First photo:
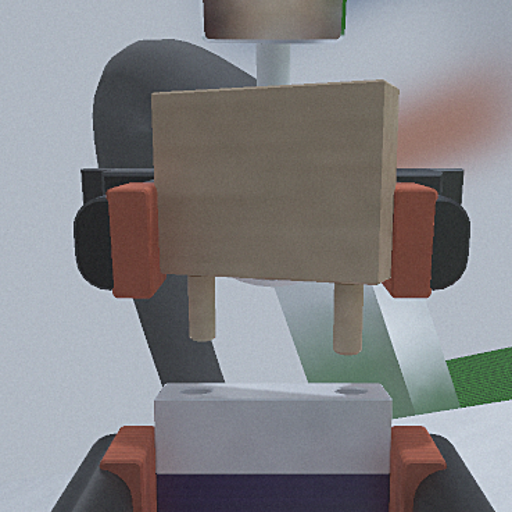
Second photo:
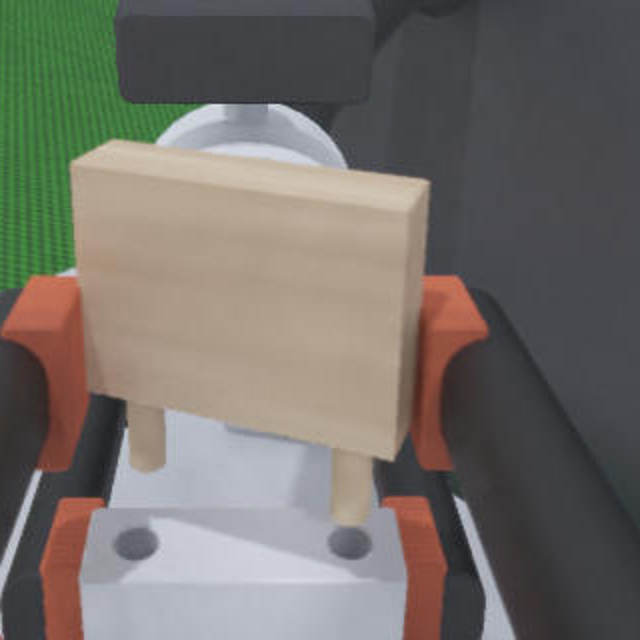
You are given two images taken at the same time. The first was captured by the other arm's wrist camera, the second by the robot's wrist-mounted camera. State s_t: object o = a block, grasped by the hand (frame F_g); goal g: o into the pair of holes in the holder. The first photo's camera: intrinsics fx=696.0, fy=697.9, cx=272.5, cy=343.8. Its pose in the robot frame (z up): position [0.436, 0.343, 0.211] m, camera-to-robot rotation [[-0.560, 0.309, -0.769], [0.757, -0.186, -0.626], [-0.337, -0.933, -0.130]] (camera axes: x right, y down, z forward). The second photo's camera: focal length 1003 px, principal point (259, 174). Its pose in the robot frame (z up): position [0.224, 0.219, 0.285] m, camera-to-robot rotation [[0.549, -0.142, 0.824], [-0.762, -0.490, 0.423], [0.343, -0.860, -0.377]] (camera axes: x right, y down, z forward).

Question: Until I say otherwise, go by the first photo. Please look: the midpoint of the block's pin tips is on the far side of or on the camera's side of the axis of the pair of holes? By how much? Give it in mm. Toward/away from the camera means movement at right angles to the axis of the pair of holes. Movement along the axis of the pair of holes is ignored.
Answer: camera's side, 0.4 mm

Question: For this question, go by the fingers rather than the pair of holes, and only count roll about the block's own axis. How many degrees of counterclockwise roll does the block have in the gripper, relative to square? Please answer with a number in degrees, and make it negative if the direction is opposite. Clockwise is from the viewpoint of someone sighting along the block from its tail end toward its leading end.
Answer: -22

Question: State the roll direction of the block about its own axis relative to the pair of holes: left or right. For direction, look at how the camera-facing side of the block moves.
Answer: left

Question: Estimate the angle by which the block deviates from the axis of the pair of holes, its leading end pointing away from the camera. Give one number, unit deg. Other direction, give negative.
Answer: +4

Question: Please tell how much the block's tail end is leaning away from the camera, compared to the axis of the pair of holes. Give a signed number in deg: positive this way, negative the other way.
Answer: -4

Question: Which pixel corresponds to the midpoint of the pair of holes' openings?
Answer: (273, 390)

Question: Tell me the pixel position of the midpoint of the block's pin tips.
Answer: (272, 345)

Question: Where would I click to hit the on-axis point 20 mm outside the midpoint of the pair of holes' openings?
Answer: (273, 288)

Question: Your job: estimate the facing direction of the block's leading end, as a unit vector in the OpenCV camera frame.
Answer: [0.00, 0.98, 0.22]

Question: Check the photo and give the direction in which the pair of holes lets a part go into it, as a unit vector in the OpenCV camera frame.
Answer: [0.00, 0.99, 0.15]

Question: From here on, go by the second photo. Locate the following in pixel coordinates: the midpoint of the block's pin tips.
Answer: (245, 489)

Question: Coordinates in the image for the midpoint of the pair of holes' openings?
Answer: (243, 541)

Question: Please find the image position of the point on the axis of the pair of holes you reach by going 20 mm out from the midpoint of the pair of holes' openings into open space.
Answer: (243, 426)

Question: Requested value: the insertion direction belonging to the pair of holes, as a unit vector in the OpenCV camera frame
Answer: [-0.01, 0.92, 0.39]

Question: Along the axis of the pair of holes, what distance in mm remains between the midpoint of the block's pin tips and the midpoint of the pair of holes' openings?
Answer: 9.0 mm

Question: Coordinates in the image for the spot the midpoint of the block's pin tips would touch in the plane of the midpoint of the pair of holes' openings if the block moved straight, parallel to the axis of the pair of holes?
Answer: (245, 539)

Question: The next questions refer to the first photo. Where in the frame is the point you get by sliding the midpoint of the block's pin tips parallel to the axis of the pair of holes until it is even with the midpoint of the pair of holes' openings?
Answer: (272, 390)

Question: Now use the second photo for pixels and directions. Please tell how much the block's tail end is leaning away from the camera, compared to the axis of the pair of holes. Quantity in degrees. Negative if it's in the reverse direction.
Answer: +4

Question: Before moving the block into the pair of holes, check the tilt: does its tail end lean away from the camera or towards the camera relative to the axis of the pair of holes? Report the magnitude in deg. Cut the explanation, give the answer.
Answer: away, 4 degrees
